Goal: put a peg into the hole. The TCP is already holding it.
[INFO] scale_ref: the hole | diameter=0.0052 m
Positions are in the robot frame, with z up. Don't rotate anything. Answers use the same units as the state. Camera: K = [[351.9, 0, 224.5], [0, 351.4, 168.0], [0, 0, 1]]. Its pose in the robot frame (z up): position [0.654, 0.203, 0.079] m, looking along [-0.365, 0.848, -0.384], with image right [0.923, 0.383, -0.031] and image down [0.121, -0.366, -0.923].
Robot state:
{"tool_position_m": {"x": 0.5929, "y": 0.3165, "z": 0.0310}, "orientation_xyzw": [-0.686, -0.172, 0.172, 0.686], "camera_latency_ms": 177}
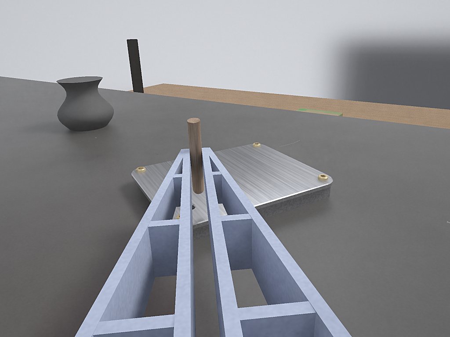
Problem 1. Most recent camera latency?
177 ms
